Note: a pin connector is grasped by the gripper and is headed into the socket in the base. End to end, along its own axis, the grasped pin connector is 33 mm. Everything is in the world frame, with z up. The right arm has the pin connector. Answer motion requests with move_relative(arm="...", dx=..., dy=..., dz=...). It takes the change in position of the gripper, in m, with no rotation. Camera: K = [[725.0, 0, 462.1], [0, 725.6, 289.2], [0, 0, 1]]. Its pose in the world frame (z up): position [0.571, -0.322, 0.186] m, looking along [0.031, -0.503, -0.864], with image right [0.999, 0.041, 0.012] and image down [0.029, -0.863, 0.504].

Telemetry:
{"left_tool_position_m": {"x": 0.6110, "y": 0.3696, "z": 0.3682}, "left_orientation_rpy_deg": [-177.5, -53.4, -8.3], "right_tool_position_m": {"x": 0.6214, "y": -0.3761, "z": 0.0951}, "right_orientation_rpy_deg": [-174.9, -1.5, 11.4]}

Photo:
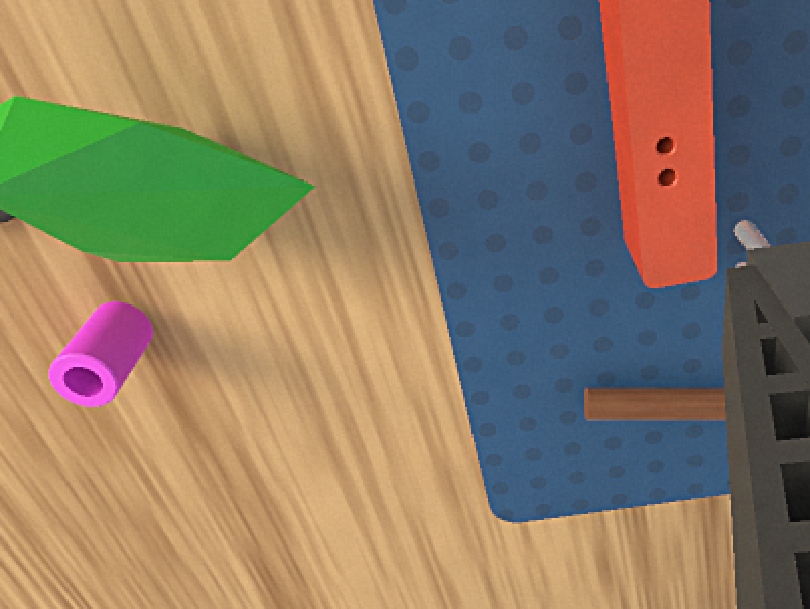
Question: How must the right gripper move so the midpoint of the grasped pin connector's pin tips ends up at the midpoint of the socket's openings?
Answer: move_relative(arm="right", dx=0.0013, dy=-0.0041, dz=-0.0532)
